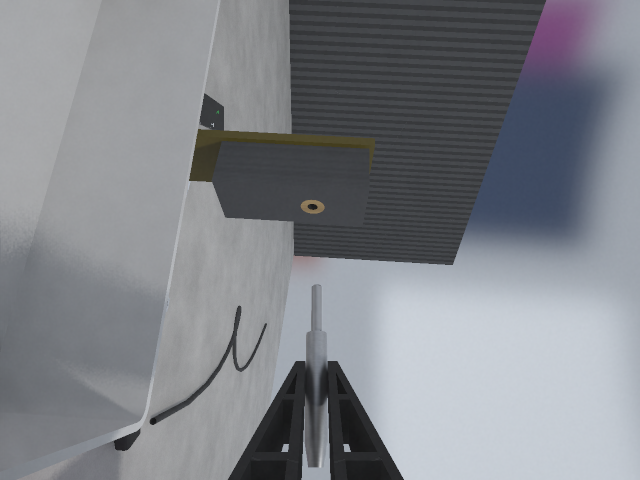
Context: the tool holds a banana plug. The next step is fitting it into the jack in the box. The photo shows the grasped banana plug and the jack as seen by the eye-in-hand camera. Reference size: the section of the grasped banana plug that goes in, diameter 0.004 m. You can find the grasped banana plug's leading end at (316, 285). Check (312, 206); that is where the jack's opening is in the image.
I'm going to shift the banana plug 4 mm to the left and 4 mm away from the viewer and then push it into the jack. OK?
No. Tilt the banana plug's rear end 4° to the left, pivoting on its tip. Then make that move, and slide it straight in.
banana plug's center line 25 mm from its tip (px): (316, 353)
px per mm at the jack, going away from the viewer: 1.3
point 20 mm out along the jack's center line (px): (309, 247)
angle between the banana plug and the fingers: 47°
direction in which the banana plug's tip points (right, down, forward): [0.00, -0.87, 0.50]
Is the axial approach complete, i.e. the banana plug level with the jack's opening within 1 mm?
no
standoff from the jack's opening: 38 mm
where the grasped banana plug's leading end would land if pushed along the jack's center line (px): (322, 202)
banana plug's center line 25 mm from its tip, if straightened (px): (312, 353)
